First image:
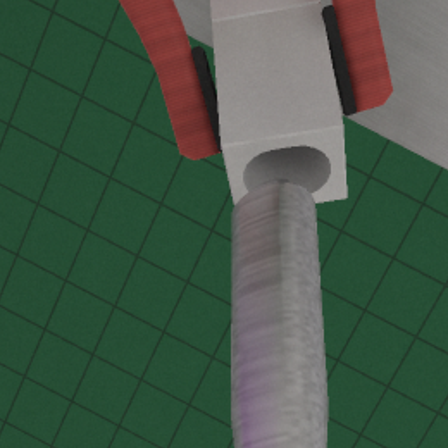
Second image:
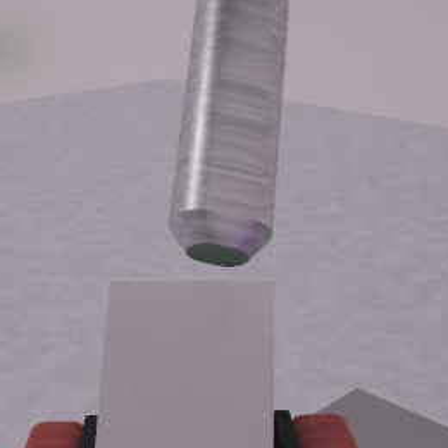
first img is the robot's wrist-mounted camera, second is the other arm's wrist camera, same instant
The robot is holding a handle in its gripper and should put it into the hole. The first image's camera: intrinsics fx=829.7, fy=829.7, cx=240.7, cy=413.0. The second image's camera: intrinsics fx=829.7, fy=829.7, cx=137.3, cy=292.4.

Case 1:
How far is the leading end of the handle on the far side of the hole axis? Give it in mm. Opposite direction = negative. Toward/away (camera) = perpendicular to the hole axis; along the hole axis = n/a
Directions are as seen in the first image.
-2.0
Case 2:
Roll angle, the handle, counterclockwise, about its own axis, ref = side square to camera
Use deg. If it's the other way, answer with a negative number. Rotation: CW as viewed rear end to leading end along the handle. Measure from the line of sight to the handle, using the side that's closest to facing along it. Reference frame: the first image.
+26.6
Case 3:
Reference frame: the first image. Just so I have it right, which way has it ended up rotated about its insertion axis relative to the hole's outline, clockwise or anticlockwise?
Anticlockwise
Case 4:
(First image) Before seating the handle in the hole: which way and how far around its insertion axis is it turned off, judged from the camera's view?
counterclockwise 21.1°
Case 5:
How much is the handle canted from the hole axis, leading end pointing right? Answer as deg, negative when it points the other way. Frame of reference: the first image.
+3.5
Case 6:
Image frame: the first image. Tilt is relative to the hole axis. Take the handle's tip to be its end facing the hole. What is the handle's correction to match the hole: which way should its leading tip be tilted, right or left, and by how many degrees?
Left, 3.5 degrees
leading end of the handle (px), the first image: (273, 194)
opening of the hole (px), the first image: (287, 174)
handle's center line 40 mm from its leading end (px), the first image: (278, 379)
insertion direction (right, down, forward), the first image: [-0.06, -0.86, 0.51]
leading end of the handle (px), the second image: (217, 255)
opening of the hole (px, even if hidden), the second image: (196, 303)
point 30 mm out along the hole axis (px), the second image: (203, 128)
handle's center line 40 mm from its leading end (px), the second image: (239, 32)
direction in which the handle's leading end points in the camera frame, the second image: [-0.13, 0.92, -0.37]
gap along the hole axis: 6.7 mm
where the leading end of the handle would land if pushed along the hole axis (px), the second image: (216, 298)
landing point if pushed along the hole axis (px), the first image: (270, 168)
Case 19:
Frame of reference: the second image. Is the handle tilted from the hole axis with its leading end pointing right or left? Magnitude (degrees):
left, 3.5 degrees
